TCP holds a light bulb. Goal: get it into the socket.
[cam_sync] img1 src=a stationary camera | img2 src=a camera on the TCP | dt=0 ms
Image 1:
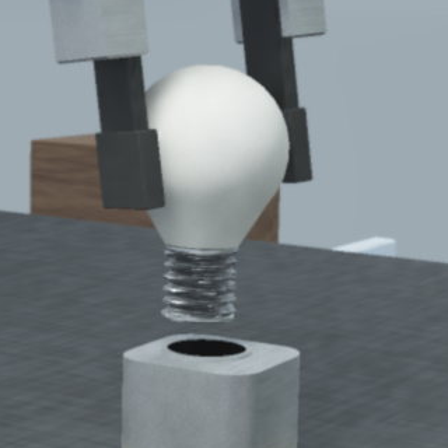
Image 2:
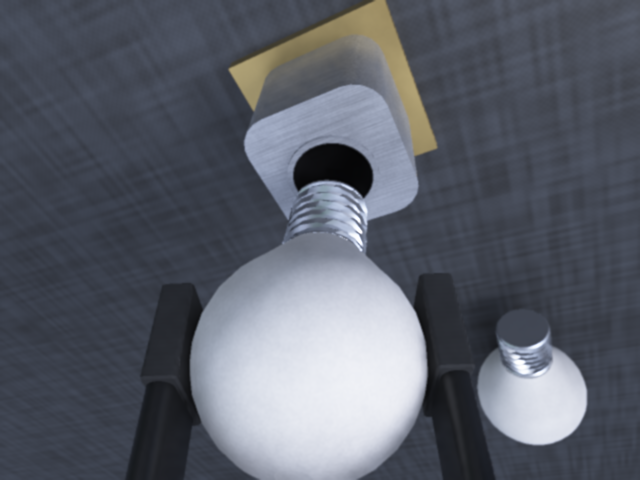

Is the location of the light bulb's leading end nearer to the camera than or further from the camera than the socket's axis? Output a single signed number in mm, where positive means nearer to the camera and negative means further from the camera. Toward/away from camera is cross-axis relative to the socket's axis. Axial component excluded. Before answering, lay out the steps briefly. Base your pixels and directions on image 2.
Image 2: leading end at [329, 209], socket at [333, 178]
Image 1: leading end at [198, 317], socket at [206, 347]
Let g be the gap along the axis, d the offset away from image 2's camera, and s the offset to the right in image 2
s ≈ -0.4 mm
In image 2 it looks 10.7 mm out along the axis: 0.57 g + 0.82 d = 10.7
In image 1 it looks 10.5 mm out along the axis: 0.97 g + 0.19 d - 0.12 s = 10.5
Solving: g = 9.5 mm, d = 6.4 mm
Answer: -6.4

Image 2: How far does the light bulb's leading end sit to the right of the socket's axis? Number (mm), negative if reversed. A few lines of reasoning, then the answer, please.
Leading end at [329, 209], socket at [333, 178]
Gap along the axis ≈ 9.5 mm
Pushed straight in, it lands at [330, 192]
Its miss has a component of 1.1 px to the left
Scale that way ≈ 2.9 px/mm
Offset = 1.1 / 2.9 = 0.4 mm
Answer: -0.4
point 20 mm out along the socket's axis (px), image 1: [207, 290]
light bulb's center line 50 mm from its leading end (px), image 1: [204, 174]
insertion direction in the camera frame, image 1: [-0.01, 0.99, 0.12]
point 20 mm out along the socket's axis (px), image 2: [330, 215]
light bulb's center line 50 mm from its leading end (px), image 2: [313, 330]
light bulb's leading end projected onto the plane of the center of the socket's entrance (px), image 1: [197, 344]

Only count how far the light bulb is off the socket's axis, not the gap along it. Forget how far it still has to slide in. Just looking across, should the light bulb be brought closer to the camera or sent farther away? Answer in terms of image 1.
closer

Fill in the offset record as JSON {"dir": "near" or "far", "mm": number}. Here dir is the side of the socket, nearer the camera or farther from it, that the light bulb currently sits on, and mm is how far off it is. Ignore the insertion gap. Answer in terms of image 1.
{"dir": "far", "mm": 5.5}
